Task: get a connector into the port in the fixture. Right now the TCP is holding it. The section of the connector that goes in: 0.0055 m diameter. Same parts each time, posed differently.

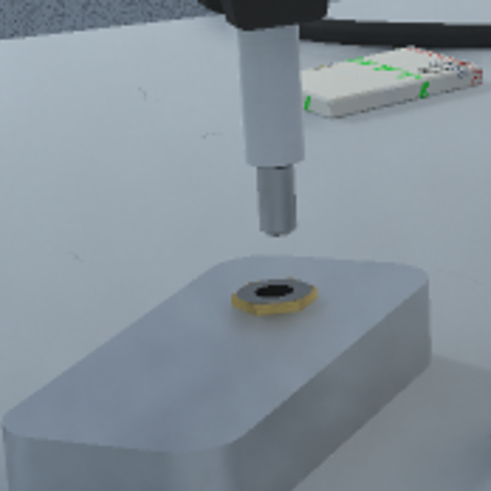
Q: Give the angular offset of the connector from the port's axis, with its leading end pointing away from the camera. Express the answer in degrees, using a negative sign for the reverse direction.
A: 0

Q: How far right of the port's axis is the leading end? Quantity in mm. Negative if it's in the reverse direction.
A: 1.2

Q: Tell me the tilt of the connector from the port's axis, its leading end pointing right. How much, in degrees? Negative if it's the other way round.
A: 0
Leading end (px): (278, 232)
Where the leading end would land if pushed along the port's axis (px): (282, 299)

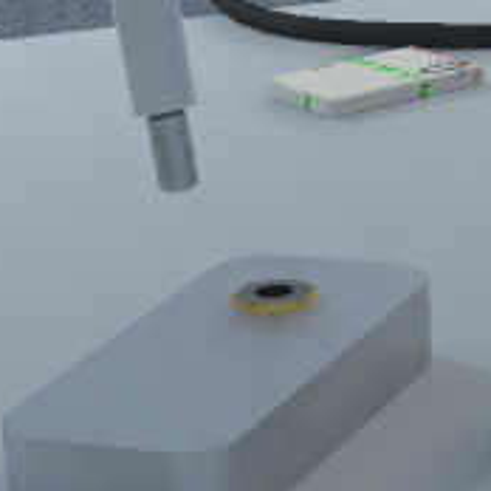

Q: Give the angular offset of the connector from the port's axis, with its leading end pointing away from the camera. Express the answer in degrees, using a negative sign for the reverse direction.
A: -8

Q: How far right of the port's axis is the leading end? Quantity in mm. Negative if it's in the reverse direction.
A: -12.3

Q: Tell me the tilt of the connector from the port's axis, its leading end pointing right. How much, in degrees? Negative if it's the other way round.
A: 6
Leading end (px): (180, 190)
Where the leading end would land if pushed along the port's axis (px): (193, 364)

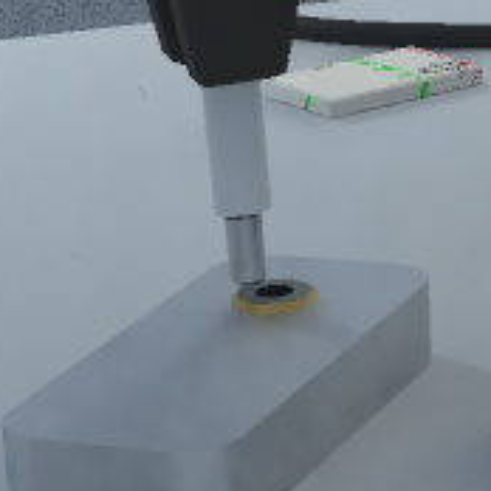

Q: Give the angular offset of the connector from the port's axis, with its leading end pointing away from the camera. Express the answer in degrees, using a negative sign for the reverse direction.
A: -6

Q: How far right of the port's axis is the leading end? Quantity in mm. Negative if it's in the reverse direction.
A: -3.6

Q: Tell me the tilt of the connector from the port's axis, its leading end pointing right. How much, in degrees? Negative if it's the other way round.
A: 2
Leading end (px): (249, 283)
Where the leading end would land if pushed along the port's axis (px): (250, 294)

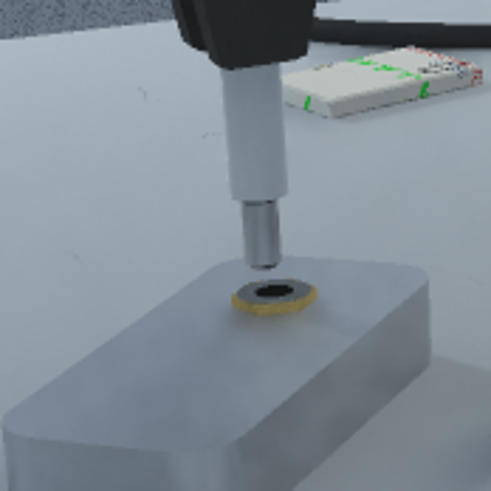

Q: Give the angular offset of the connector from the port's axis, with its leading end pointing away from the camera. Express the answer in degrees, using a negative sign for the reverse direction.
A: -1

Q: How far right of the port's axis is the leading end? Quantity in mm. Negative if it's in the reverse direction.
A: -1.3

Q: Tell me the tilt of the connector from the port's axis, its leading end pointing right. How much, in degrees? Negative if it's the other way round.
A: 0
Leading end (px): (263, 266)
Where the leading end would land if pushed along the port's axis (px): (265, 288)

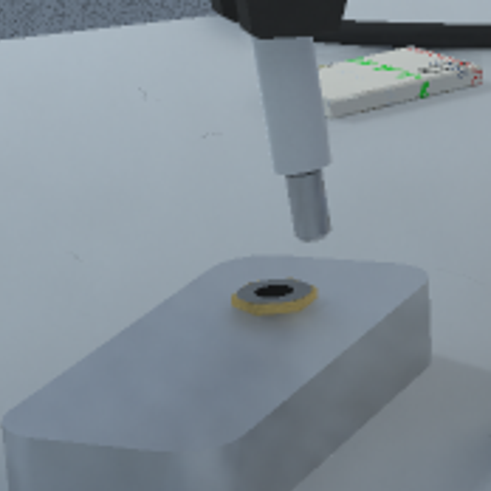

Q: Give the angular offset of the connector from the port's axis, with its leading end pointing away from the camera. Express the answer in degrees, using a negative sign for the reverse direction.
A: -1

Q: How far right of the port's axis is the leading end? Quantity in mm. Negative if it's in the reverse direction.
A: 6.4

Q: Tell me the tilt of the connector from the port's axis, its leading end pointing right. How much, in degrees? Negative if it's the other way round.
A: 6
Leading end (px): (314, 237)
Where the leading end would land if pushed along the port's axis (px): (316, 285)

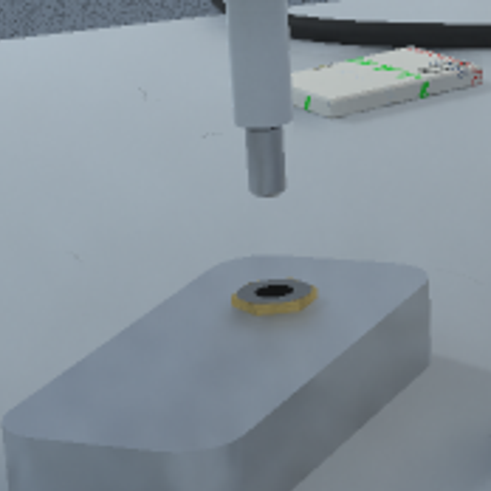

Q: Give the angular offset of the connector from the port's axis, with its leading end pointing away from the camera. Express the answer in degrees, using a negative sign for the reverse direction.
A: 0

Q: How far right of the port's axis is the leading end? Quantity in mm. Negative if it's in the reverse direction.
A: 0.0

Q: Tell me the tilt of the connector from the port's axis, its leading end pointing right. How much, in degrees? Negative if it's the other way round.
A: 0
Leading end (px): (268, 194)
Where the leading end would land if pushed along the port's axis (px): (274, 291)

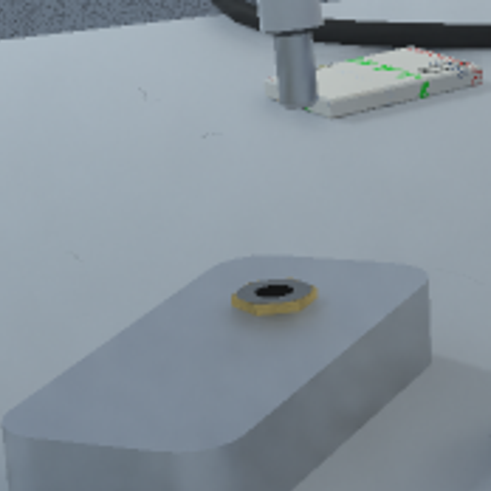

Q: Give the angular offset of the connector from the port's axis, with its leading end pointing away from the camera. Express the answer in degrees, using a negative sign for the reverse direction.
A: -10

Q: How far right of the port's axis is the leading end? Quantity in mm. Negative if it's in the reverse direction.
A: 5.3

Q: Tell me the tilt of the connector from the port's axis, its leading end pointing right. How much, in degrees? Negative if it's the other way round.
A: 3
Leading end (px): (299, 107)
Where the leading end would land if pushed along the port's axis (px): (311, 305)
